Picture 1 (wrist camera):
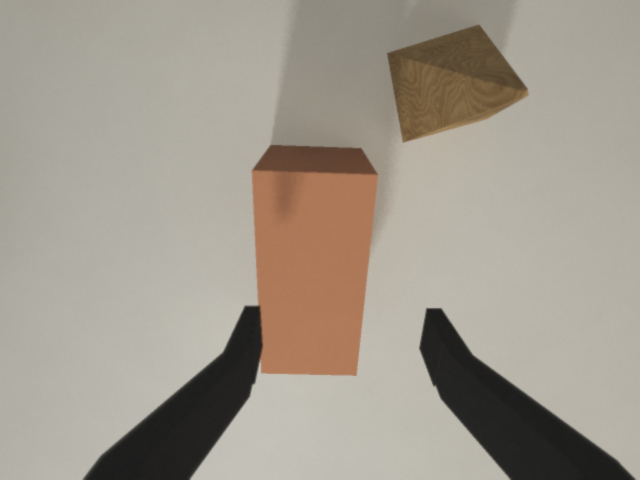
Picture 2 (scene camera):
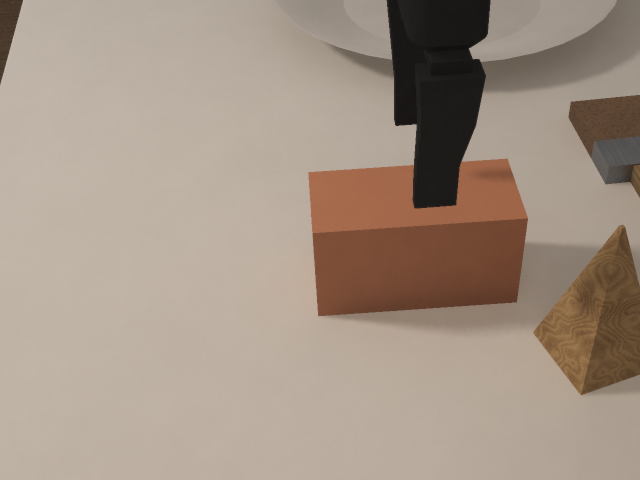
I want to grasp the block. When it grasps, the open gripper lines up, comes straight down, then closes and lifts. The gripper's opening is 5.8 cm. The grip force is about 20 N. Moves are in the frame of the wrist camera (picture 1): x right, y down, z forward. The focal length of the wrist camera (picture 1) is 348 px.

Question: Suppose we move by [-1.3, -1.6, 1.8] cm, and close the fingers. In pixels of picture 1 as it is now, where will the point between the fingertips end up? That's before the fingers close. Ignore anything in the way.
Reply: [308, 278]

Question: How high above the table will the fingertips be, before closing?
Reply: 6.3 cm

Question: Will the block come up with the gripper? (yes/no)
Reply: no

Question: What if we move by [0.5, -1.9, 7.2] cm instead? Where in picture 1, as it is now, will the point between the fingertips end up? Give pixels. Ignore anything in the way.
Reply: [343, 262]

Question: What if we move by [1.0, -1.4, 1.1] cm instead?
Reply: [366, 284]

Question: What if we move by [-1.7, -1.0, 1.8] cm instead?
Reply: [299, 291]

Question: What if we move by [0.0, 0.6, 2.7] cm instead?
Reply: [338, 325]

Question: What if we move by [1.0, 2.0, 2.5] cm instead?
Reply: [362, 360]

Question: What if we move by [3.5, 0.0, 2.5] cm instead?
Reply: [419, 313]

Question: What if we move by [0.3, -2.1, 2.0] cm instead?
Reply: [346, 264]

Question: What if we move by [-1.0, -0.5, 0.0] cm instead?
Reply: [315, 312]
